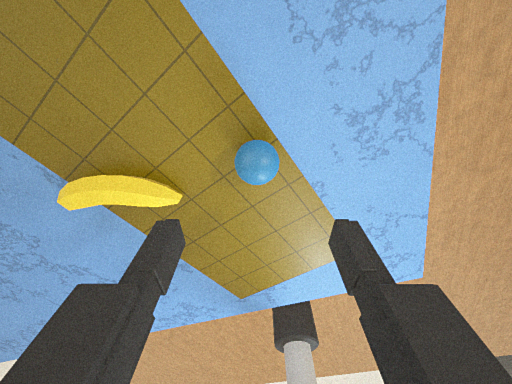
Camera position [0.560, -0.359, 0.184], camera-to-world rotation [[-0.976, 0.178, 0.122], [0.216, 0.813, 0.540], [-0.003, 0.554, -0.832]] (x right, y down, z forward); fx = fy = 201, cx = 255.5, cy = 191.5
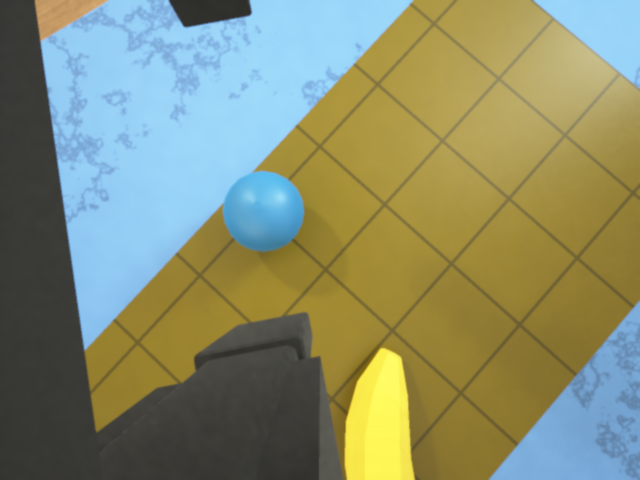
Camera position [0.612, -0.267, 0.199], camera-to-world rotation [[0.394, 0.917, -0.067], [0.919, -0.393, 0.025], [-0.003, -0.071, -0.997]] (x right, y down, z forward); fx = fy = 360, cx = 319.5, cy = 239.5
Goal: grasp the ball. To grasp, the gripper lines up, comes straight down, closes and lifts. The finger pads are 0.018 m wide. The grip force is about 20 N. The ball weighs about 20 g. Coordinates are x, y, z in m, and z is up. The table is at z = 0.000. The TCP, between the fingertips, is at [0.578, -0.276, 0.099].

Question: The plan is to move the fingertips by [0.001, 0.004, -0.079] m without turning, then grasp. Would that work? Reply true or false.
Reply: true

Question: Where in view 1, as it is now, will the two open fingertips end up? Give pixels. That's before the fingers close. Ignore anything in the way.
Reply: [210, 173] and [303, 173]

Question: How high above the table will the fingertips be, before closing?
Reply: 0.020 m

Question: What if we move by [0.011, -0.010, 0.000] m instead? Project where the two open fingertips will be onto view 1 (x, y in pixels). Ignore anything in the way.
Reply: [157, 222] and [310, 222]

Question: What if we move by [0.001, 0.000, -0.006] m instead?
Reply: [184, 225] and [326, 225]

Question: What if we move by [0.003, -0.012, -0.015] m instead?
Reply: [178, 201] and [318, 201]

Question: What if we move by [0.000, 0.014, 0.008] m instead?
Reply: [188, 257] and [335, 257]

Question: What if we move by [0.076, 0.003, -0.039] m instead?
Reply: [111, 214] and [219, 214]

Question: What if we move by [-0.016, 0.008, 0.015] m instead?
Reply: [208, 257] and [369, 257]

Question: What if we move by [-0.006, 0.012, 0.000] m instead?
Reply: [200, 243] and [341, 244]

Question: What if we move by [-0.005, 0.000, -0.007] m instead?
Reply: [194, 222] and [335, 222]
